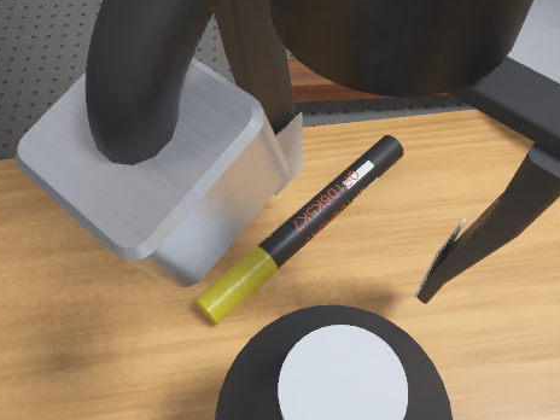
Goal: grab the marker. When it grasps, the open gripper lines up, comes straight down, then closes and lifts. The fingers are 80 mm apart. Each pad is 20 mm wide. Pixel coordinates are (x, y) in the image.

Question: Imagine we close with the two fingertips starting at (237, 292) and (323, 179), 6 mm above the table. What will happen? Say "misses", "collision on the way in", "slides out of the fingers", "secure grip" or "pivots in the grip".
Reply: collision on the way in
